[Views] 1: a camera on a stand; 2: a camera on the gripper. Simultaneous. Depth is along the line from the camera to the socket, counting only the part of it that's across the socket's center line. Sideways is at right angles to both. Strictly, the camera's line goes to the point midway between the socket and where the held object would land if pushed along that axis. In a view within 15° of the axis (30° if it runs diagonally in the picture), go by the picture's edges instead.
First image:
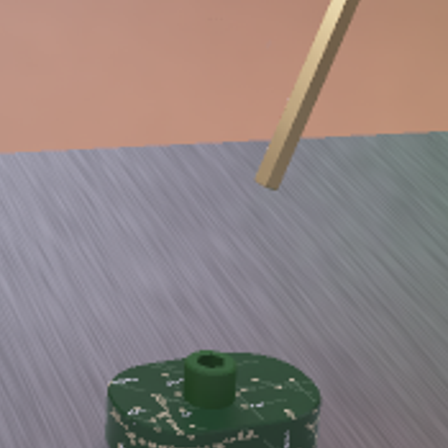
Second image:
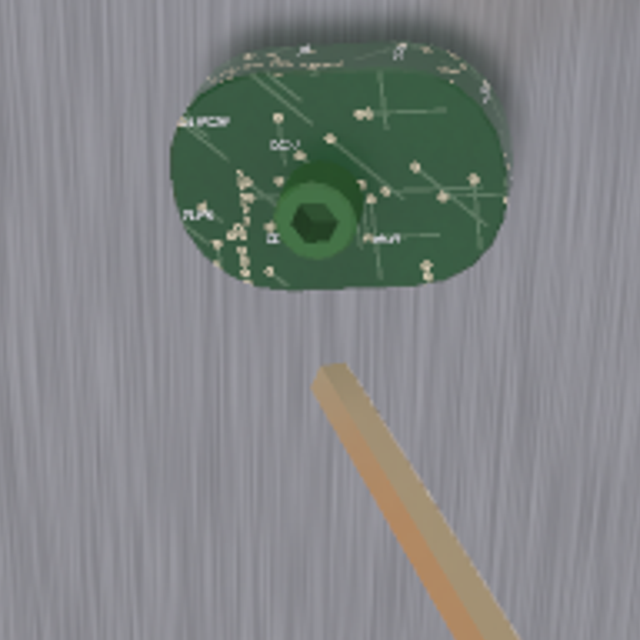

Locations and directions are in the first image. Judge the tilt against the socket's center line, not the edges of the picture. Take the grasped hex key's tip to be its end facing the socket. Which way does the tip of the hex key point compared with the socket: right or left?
Left
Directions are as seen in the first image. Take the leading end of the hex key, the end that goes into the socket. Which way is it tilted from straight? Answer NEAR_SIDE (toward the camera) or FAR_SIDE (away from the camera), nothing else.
NEAR_SIDE
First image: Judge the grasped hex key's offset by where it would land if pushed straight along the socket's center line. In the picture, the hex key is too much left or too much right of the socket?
Too much right
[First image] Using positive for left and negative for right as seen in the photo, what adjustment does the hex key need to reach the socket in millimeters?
+6.7 mm
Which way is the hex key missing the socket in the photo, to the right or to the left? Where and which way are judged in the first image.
It's missing it to the right.
